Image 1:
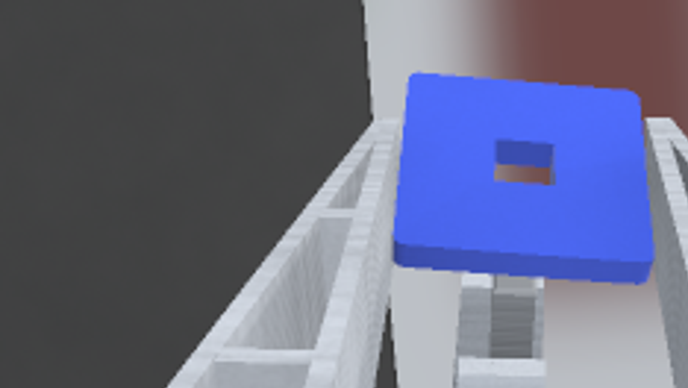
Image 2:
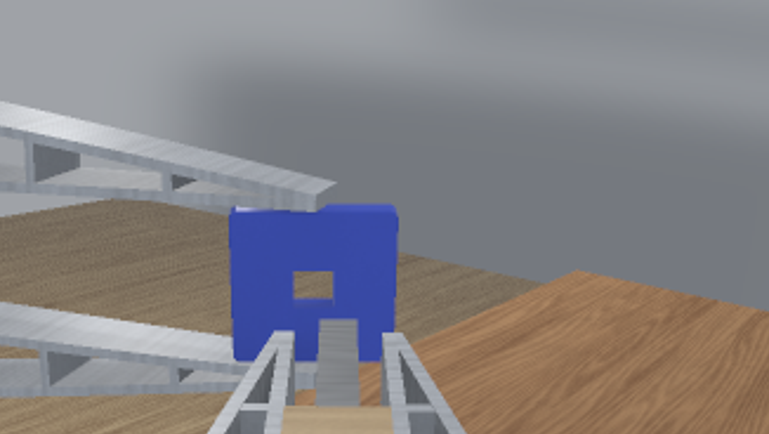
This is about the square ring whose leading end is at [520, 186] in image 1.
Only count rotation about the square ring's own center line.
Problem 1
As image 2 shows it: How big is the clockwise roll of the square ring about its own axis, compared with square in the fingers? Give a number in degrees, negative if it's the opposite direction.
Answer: -0.2
